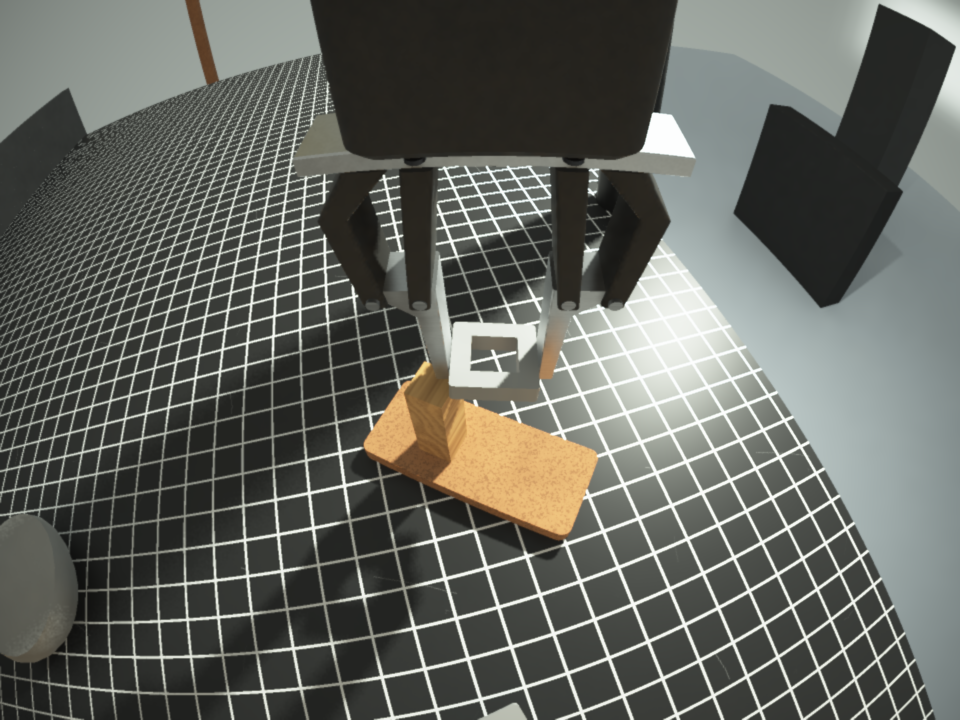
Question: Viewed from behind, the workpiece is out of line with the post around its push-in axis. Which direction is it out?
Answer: Counterclockwise
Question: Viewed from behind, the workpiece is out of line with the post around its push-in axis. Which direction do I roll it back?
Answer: Clockwise
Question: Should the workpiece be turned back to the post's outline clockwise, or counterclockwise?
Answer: clockwise
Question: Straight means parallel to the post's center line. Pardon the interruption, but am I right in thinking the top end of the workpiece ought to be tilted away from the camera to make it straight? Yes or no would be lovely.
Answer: No
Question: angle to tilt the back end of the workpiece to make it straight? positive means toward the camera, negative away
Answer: +3.2°
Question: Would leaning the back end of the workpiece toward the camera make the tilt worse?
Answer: No
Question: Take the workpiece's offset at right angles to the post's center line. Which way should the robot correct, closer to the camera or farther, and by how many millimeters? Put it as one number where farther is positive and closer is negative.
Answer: -2.8 mm
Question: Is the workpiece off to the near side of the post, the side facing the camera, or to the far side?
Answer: far
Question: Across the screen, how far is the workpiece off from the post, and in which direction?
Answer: 26.1 mm to the right
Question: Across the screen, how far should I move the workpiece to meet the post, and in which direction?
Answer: 26.1 mm to the left
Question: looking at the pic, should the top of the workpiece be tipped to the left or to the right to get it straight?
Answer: left
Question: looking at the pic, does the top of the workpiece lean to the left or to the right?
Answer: right
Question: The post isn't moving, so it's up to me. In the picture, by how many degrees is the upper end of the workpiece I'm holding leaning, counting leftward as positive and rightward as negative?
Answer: -3.6°
